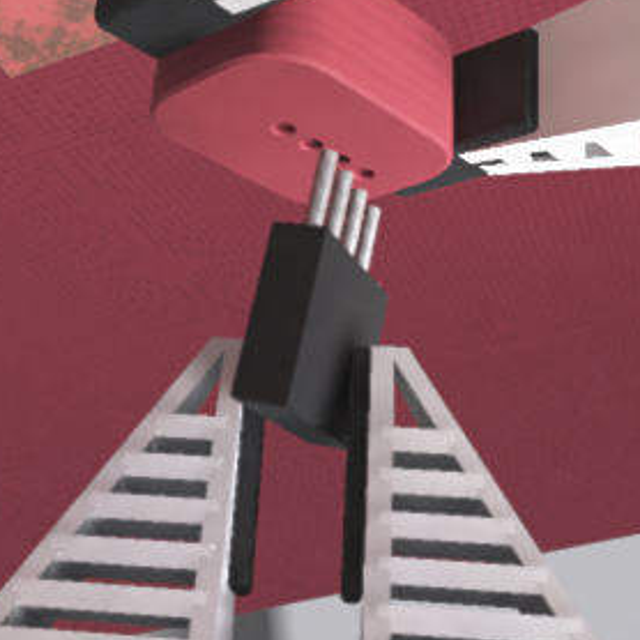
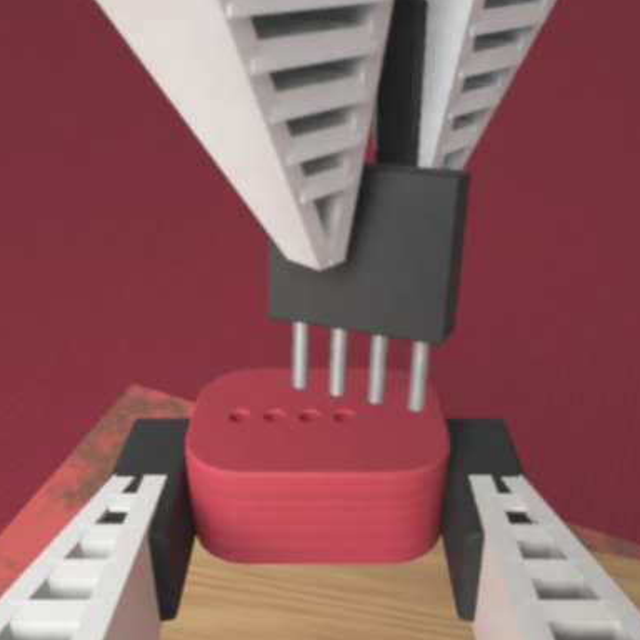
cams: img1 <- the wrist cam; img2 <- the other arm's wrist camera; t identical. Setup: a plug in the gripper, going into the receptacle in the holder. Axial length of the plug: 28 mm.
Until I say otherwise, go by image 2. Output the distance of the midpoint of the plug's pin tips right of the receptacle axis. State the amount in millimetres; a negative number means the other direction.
8.5

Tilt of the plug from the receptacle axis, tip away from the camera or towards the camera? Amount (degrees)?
10° towards

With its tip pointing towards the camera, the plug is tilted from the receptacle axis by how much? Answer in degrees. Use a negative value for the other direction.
10

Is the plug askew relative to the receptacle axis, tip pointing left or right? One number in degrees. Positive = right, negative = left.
-3

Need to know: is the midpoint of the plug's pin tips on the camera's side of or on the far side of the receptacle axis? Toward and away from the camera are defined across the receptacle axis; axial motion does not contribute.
Camera's side

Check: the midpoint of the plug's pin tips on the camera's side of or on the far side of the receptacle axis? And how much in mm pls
12.9 mm to the camera's side

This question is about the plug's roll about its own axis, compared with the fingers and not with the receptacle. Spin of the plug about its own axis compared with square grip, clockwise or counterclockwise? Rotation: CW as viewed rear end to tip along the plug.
Counterclockwise

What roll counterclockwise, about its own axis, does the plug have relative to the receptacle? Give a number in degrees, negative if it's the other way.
-23

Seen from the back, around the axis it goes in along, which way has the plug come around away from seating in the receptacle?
Clockwise
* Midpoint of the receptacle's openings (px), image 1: [324, 152]
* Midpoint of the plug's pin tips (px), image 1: [351, 182]
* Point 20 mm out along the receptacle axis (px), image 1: [316, 299]
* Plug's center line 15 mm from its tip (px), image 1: [323, 310]
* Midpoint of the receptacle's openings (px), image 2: [292, 415]
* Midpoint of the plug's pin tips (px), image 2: [356, 396]
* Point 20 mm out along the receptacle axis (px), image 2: [288, 290]
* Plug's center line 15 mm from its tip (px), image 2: [363, 276]
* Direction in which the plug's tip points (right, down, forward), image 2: [-0.04, 0.94, 0.34]
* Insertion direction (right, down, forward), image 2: [0.00, 0.86, 0.51]
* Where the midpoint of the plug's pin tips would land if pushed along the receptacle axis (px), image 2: [354, 470]
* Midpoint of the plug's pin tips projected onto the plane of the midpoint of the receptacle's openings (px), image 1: [355, 93]

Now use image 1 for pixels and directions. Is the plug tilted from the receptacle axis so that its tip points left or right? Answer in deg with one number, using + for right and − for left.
9

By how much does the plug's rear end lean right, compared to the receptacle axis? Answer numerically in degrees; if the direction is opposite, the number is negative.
-9
